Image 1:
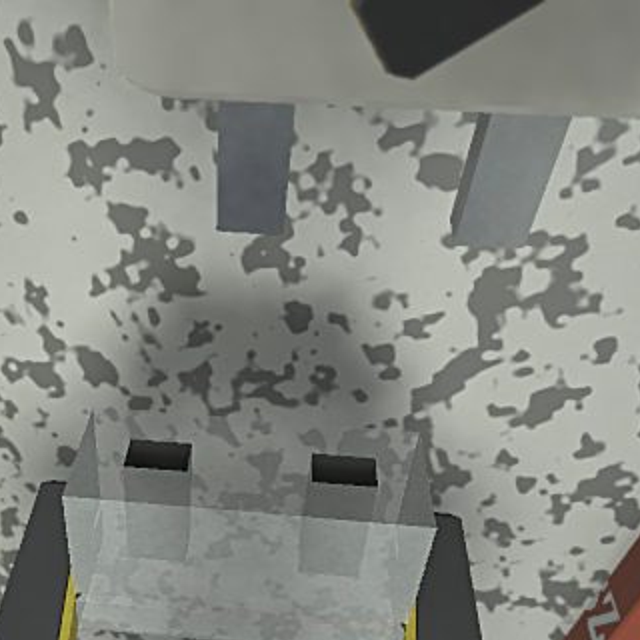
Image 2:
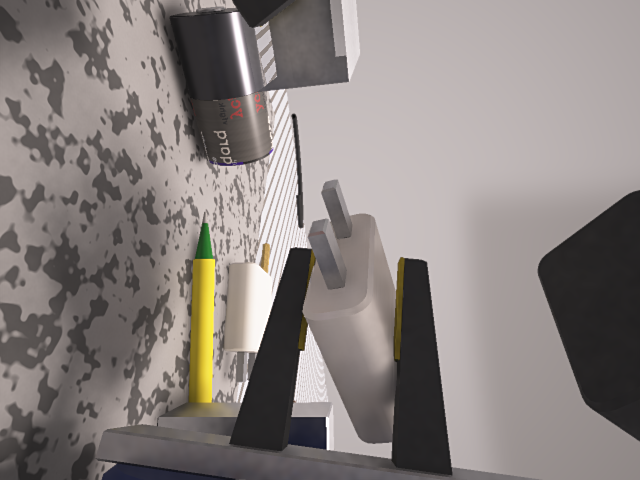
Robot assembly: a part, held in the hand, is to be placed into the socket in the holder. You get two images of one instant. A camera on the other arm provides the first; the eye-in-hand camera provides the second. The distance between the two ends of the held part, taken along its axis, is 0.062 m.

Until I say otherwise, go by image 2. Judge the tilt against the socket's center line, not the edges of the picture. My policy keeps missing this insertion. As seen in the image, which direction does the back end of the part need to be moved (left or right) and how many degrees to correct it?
Left, 10 degrees
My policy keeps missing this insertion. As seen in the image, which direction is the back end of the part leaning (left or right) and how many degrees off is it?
Right, 10 degrees
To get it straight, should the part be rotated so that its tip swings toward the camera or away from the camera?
Toward the camera
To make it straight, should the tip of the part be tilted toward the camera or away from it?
The tip should be tilted 2° toward the camera.
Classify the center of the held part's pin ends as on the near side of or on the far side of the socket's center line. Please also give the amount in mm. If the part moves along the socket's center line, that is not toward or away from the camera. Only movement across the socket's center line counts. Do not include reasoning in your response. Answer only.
near side, 8.8 mm
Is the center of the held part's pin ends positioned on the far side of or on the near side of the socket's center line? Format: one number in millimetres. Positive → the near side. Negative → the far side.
8.8
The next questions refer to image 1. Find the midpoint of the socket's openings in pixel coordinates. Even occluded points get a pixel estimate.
[250, 462]
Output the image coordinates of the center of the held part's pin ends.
[366, 230]
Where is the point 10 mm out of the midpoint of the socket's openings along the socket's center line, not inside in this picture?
[256, 393]
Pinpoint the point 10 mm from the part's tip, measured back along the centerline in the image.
[385, 130]
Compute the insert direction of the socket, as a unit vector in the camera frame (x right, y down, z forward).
[-0.02, 0.76, 0.65]
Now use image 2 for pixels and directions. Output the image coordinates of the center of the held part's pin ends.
[323, 203]
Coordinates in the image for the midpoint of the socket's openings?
[317, 69]
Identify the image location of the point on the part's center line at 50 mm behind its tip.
[375, 348]
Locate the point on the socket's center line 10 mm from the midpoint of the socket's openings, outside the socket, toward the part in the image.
[323, 114]
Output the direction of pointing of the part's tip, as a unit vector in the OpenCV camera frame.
[-0.30, -0.84, -0.46]
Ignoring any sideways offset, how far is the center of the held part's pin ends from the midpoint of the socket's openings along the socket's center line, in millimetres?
28.8 mm
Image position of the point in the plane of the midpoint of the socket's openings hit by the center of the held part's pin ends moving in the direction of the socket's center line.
[305, 77]
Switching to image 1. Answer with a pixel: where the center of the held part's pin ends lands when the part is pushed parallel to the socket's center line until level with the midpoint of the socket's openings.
[328, 461]
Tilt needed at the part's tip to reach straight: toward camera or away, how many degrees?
Toward, 10°
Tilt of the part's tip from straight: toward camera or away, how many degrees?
Away, 10°
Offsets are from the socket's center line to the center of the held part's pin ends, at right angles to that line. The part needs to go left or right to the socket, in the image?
Left
